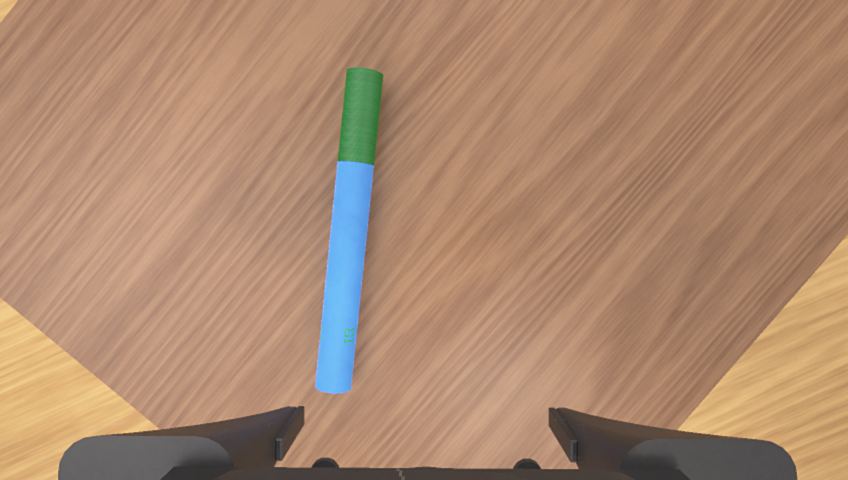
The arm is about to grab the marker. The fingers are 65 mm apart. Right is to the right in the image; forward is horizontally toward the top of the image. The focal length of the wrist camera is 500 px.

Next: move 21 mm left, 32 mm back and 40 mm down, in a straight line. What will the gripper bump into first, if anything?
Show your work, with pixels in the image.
Path of the gripper's tip: [426, 415] to [365, 461]
Height above the table: 98 mm to 58 mm
Nothing is in the way.
Answer: Nothing

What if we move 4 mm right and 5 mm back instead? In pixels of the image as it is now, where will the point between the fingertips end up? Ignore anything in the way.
[442, 434]
